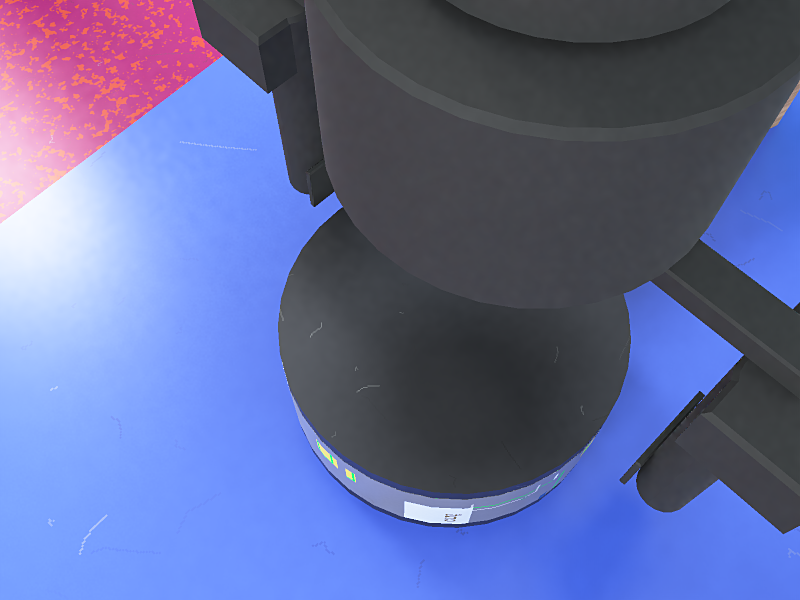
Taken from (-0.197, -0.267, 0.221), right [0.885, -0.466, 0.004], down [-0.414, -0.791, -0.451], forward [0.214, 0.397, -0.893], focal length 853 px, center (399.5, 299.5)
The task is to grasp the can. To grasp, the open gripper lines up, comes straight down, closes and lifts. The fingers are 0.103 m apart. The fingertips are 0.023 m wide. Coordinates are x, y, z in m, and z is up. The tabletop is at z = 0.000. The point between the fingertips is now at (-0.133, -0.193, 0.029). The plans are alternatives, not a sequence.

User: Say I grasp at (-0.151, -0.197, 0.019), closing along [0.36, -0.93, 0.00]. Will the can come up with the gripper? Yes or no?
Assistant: Yes

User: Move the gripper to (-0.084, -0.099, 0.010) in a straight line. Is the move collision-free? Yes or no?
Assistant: No

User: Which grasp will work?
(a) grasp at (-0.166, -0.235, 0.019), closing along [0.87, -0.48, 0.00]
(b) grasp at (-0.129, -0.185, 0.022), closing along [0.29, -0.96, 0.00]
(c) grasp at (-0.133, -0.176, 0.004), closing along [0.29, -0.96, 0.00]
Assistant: (b)

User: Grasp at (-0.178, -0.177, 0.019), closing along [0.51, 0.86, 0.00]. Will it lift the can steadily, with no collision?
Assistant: No.

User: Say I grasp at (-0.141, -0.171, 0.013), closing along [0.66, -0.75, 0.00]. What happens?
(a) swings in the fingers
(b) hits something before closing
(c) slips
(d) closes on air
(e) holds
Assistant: b

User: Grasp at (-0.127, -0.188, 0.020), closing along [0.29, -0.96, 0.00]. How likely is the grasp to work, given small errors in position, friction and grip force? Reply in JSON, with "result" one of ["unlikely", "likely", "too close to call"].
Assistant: {"result": "likely"}

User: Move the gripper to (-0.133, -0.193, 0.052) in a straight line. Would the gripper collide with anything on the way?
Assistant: No
